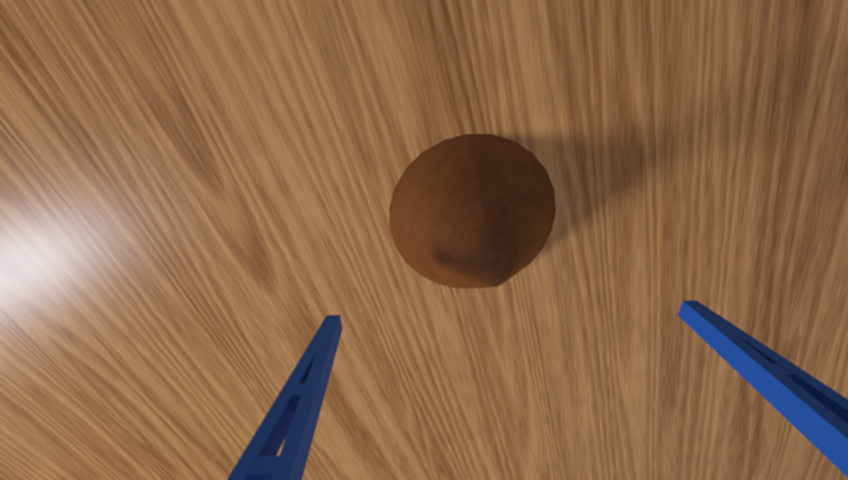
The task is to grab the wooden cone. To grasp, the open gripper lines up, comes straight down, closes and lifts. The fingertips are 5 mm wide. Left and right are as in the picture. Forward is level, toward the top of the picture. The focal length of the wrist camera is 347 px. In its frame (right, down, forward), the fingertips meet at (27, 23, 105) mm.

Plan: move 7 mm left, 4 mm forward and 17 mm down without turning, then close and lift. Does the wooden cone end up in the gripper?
No

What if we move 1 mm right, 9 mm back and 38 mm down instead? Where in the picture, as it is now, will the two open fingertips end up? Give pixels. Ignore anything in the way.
(364, 278) and (613, 268)

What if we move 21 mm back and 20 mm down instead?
(355, 331) and (625, 319)

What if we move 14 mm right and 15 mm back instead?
(390, 359) and (707, 345)

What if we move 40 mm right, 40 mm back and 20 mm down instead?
(459, 365) and (710, 355)

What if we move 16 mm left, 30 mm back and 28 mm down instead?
(323, 335) and (572, 325)
